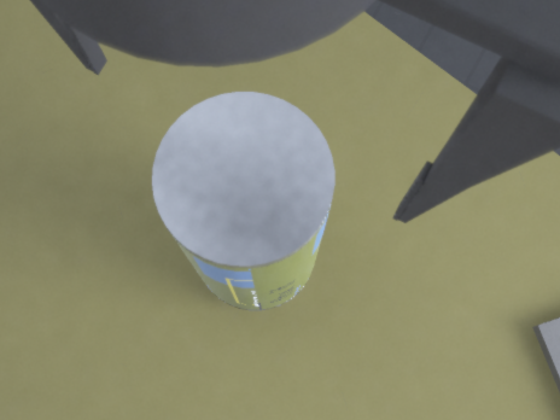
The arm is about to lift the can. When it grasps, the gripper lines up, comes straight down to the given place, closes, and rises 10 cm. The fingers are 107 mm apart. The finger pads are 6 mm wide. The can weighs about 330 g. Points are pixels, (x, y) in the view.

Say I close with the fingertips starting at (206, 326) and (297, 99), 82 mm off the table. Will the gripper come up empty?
No
